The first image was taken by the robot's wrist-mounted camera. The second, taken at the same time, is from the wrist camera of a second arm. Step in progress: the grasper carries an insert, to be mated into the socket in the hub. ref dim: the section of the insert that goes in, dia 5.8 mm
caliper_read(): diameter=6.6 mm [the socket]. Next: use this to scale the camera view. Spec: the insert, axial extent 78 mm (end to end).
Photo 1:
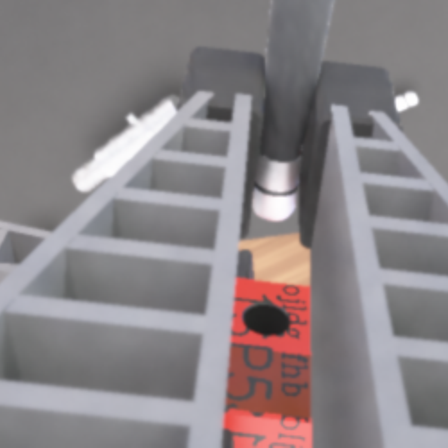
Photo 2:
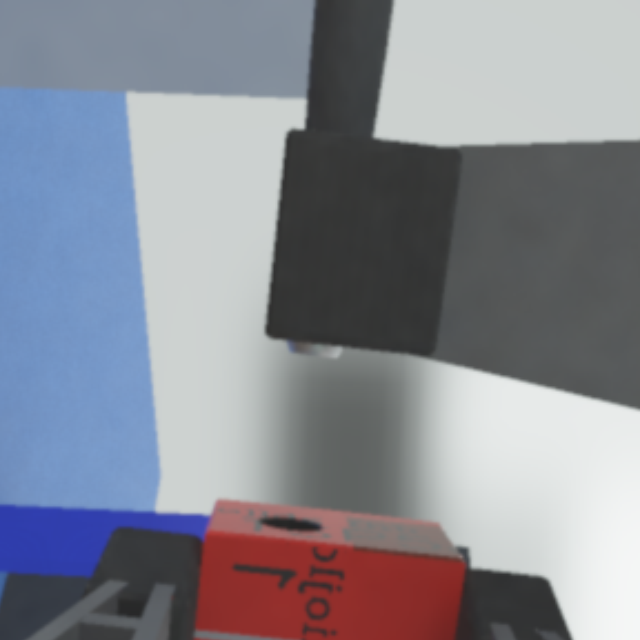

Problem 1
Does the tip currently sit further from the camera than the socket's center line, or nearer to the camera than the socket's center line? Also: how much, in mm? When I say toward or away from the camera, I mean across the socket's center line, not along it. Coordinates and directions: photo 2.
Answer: Nearer, 1.4 mm
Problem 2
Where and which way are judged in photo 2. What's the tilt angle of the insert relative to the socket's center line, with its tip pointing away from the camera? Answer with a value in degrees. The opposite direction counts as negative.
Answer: 0
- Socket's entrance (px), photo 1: [266, 318]
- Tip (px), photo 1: [271, 209]
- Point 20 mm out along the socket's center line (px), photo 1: [283, 197]
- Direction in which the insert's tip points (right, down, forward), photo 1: [-0.12, 0.92, 0.38]
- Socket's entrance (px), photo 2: [290, 524]
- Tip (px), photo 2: [313, 354]
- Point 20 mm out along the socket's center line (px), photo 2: [312, 335]
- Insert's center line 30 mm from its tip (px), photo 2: [349, 45]
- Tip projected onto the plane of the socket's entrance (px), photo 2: [293, 527]
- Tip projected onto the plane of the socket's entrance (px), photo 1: [256, 318]
